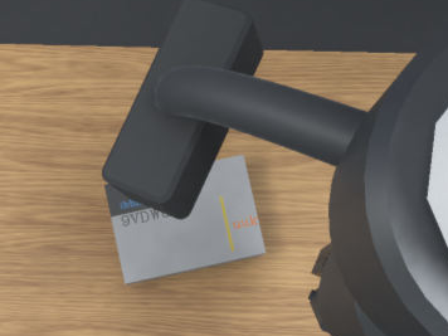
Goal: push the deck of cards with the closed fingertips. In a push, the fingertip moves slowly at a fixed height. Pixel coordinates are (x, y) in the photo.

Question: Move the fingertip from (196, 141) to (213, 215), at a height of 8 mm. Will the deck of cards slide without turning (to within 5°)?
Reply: No.
